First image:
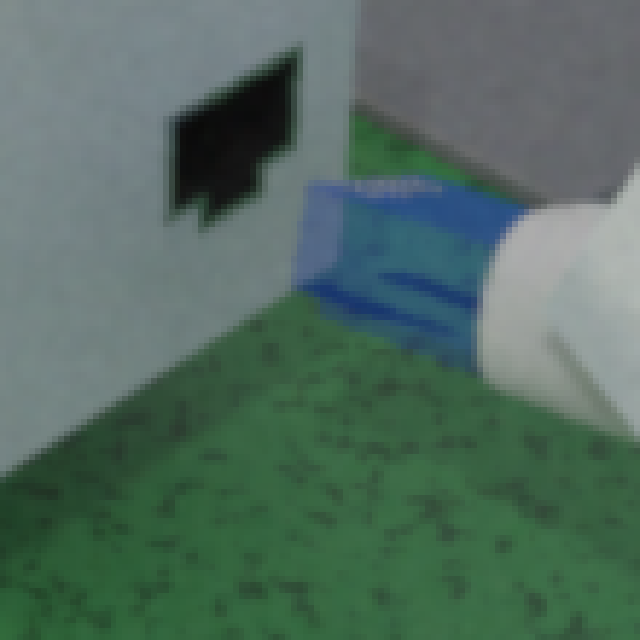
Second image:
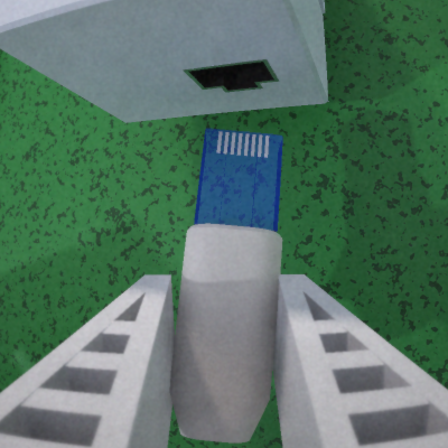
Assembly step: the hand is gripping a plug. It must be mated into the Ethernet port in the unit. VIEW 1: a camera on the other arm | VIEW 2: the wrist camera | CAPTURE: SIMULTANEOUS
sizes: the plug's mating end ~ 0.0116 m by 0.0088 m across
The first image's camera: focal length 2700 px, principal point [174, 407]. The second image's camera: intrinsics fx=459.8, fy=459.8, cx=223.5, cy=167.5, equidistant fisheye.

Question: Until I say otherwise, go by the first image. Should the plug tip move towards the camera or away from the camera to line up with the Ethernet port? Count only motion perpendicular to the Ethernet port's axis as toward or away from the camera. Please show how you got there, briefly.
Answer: The first image: tip at [354, 228], Ethernet port at [234, 133]
The second image: tip at [243, 139], Ethernet port at [232, 75]
Let g be the gap along the axis, d the offset away from the first image's camera, and s the offset downward in the first image
s ≈ 2.1 mm
In the first image it looks 9.6 mm out along the axis: 0.84 g + 0.55 d = 9.6
In the second image it looks 2.0 mm across the axis (right is positive): 0.94 d - 0.34 s = 2.0
Solving: g = 9.5 mm, d = 2.9 mm
Answer: Towards

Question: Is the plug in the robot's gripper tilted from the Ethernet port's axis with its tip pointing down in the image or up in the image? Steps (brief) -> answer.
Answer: Tip at [354, 228]
10 mm back along its center line: [478, 271]
If it were straight, that would be at [480, 290]
The difference has a component of 16.4 px up in the image
At about 16.27 px/mm, that's 16.4 / 16.27 = 1.0 mm
Its tail end leans asin(1.0 / 10) = 6° that way, so its tip points down in the image
Answer: Down

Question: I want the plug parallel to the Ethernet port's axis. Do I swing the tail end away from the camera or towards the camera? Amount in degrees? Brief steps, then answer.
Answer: Tip at [354, 228]
10 mm back along its center line: [478, 271]
If it were straight, that would be at [480, 290]
The difference has a component of 8.2 px towards the camera
At about 7.43 px/mm, that's 8.2 / 7.43 = 1.1 mm
Its tail end leans asin(1.1 / 10) = 6° that way, so its tip points away from the camera
Answer: 6 deg away

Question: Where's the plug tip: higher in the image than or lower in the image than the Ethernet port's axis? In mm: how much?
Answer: 2.1 mm lower

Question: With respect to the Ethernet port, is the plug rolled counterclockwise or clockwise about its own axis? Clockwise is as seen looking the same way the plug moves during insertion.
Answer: Clockwise

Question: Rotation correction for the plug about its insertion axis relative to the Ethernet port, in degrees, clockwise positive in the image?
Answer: -20
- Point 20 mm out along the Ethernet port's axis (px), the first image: [481, 253]
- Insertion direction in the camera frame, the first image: [-0.74, -0.42, 0.52]
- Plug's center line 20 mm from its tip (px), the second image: [231, 268]
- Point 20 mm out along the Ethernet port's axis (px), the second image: [229, 202]
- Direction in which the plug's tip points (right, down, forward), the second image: [0.10, -0.93, 0.35]
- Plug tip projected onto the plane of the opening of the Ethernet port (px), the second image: [244, 82]
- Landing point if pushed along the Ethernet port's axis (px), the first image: [241, 172]

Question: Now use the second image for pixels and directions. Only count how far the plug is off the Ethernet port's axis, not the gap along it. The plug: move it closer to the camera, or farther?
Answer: Closer

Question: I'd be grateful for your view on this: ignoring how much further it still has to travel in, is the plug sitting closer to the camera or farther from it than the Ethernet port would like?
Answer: farther

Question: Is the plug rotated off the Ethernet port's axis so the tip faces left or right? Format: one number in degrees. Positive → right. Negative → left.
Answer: 4

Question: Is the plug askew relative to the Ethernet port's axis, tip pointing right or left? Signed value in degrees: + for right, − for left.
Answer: 4
